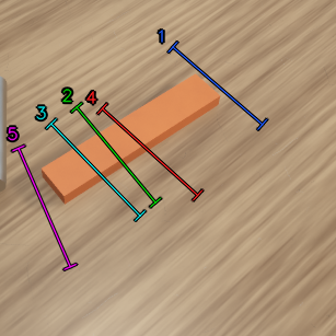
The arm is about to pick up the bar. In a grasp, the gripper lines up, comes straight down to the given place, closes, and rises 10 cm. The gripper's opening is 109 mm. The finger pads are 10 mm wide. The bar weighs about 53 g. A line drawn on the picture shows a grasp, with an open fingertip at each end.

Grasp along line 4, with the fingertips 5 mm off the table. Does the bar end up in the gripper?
Yes.
